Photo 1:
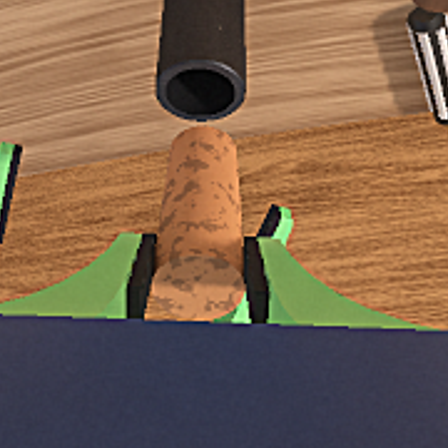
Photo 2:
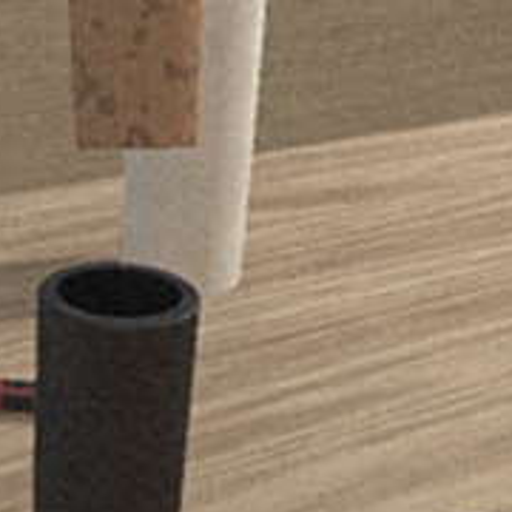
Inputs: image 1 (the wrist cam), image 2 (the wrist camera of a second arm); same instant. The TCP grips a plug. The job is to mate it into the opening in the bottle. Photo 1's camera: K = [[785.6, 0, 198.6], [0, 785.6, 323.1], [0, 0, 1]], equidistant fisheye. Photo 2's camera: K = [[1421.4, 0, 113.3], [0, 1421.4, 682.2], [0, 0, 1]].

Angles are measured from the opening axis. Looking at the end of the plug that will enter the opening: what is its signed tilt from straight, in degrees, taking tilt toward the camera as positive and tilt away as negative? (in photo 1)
-16°
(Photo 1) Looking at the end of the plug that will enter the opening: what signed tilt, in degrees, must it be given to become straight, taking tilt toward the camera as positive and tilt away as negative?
16°
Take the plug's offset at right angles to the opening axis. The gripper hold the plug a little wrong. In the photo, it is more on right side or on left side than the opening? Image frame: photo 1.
Right side
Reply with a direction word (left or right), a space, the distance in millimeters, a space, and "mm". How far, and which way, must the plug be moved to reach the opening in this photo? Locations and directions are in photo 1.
left 1 mm
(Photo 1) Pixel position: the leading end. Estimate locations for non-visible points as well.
(203, 153)
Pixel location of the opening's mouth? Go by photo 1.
(200, 93)
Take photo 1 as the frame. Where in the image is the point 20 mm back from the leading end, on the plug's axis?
(200, 216)
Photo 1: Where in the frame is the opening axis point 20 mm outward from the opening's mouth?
(196, 165)
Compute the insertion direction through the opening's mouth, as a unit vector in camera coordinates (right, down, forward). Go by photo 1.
[0.03, -0.89, 0.45]
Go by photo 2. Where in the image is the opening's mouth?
(119, 292)
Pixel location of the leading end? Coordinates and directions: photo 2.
(137, 147)
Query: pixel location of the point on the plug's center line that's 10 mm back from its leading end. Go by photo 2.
(135, 49)
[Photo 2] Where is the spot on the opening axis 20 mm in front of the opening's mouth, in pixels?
(129, 118)
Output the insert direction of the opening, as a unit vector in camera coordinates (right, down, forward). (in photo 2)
[-0.05, 0.79, 0.61]
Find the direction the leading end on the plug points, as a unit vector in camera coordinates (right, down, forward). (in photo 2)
[0.02, 0.92, 0.39]
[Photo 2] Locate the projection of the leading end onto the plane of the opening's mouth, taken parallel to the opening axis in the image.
(128, 291)
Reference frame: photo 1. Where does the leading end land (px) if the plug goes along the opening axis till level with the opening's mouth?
(205, 93)
